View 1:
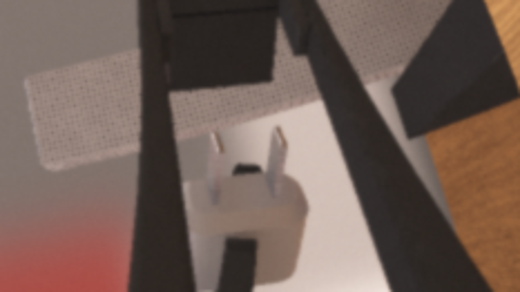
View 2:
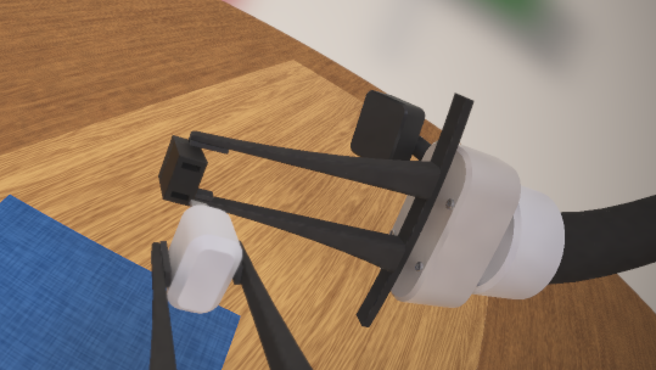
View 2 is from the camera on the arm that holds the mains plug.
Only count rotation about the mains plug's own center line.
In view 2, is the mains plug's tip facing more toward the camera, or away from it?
away
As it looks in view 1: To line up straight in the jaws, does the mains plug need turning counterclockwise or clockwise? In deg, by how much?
17° clockwise
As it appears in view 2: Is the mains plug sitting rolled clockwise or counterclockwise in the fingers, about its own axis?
clockwise
